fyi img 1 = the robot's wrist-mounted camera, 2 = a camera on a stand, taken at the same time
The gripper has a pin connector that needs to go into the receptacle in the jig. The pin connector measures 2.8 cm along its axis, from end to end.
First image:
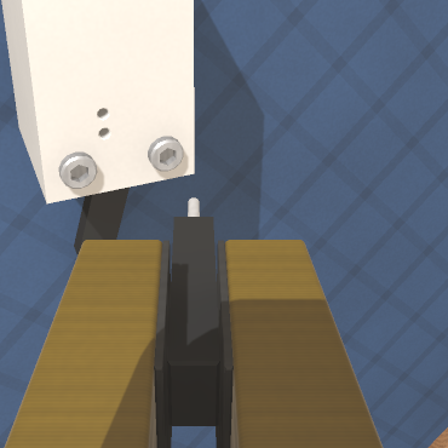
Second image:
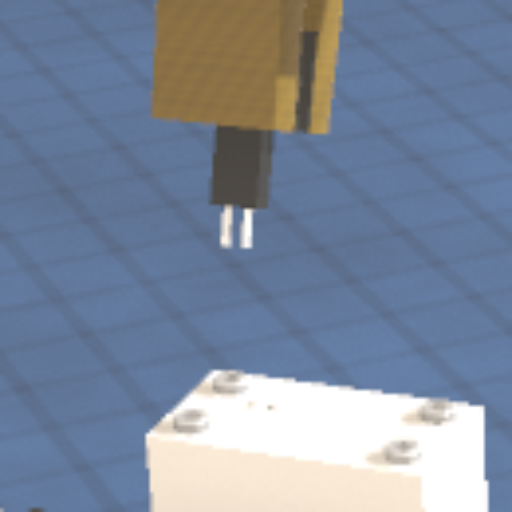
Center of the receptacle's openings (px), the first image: (103, 123)
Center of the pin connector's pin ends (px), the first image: (193, 214)
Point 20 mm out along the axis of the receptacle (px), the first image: (141, 183)
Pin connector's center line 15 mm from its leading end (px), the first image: (193, 294)
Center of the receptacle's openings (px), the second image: (258, 405)
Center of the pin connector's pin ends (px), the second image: (235, 246)
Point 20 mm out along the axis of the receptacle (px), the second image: (250, 292)
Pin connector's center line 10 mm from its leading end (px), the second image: (240, 182)
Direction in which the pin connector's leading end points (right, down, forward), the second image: [-0.10, 0.99, 0.14]
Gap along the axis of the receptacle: 29.4 mm
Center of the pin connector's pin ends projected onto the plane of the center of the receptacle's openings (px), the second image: (247, 415)
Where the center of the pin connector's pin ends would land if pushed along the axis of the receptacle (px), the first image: (127, 121)
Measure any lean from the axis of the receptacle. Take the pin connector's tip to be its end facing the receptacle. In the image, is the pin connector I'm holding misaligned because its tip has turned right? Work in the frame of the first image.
Yes
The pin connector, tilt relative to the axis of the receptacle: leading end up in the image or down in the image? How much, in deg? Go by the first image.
1° up
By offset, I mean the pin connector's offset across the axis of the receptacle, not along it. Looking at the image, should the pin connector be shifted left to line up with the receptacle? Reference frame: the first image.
Yes
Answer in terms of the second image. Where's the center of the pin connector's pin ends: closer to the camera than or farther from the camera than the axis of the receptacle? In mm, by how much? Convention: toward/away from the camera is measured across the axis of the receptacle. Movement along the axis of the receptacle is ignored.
3.4 mm closer
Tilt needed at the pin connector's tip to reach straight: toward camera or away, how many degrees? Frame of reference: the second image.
Away, 20°
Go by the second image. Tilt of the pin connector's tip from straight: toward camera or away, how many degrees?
Toward, 20°
